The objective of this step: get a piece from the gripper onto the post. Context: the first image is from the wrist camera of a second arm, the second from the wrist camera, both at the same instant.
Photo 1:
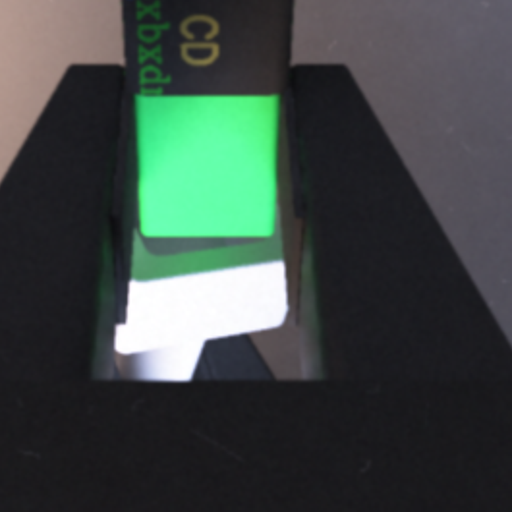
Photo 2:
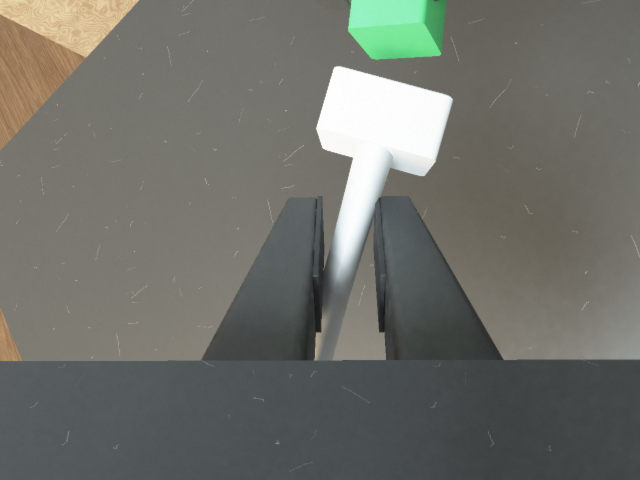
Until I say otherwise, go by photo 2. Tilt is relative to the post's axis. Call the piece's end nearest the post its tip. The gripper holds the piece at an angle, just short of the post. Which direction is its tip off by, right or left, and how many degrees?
Right, 10 degrees
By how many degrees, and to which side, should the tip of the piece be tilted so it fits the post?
10° to the left
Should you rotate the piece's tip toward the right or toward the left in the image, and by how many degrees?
Toward the left, 10°
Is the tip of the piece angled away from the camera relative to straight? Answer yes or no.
no
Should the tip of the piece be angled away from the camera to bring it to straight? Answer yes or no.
yes
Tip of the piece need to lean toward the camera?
No
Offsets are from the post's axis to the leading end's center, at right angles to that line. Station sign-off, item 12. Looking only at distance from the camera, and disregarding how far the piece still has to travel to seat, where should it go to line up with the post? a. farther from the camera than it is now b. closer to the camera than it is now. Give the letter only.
b
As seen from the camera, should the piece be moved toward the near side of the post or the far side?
near
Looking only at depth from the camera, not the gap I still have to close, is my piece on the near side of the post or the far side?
It's on the far side.
